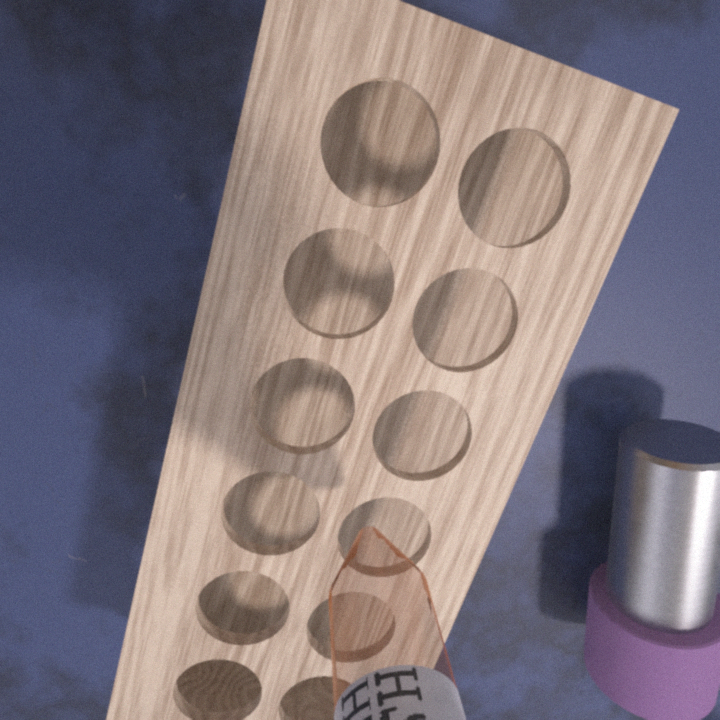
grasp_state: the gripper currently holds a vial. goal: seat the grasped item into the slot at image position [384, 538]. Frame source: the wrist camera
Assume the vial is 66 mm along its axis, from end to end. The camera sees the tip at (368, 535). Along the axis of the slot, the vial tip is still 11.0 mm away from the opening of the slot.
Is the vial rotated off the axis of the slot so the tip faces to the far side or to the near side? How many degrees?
3° to the near side
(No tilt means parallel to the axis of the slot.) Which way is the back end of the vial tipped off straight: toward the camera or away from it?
The back end is tipped away from the camera.
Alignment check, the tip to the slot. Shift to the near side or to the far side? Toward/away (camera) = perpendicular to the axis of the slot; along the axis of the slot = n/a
far side
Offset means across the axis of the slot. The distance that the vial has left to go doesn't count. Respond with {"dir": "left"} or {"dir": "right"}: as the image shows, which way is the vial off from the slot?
{"dir": "left"}
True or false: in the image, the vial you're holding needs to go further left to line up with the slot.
False
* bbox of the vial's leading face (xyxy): [358, 526, 379, 543]
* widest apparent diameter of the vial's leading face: 22 px
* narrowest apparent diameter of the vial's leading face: 17 px
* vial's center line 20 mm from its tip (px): (384, 628)
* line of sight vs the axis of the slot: 37°
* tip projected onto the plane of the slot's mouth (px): (363, 500)
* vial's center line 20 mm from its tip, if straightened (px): (383, 622)
